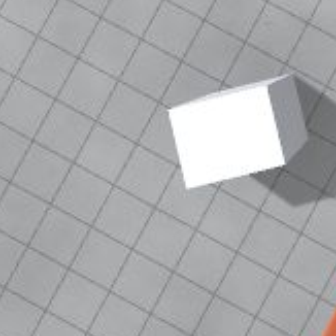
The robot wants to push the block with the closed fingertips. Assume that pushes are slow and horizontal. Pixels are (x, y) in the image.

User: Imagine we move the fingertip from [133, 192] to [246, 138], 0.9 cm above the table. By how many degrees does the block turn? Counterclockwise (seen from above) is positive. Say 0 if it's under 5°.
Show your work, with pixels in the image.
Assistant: In the image, it goes mostly right.
The center of mass is at [244, 125]. Projected to the push's height, it's at [251, 121].
The push's line passes below the center of mass.
Pushing right, below the center of mass, turns it counterclockwise.
Answer: 22
